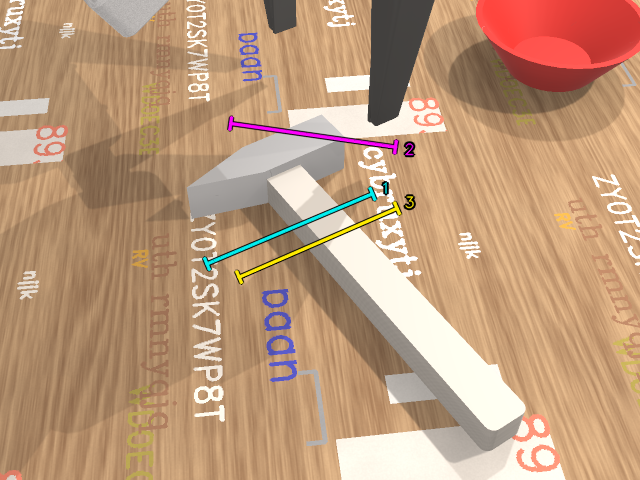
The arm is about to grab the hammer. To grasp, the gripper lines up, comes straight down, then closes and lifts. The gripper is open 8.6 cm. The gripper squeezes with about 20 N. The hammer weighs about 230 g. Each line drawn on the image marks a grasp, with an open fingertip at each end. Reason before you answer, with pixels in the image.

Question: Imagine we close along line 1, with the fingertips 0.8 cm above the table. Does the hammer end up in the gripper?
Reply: Open fingertips: (206, 263) and (372, 193)
Way in: clear.
The fingers overlap it by 0.8 cm from their tips.
Width at the pads: 2.0 cm
Once gripped, the pads press on it head-on.
Weight: about 230 g
Center of mass: (288, 178), 2.7 cm horizontally from the middle of where it's gripped
The pads can hold that.
Answer: Yes.
